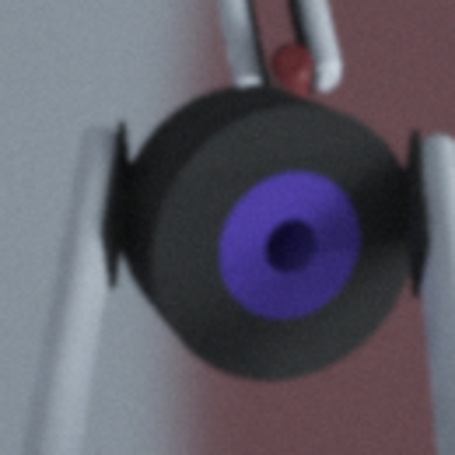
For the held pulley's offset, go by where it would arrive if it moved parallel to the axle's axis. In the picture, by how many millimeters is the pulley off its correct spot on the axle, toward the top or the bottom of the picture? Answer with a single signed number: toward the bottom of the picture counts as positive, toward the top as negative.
+26.8 mm
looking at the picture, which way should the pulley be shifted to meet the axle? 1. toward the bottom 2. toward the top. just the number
2
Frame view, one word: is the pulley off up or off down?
down
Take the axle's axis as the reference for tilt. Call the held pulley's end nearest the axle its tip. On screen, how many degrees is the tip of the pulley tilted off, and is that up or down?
21°, up
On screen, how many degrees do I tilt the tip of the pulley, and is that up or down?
21°, down
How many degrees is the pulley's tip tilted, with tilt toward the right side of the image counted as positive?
-22°
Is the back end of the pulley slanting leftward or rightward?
It slants rightward.
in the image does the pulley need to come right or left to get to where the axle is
right
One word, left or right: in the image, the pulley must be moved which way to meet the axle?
right
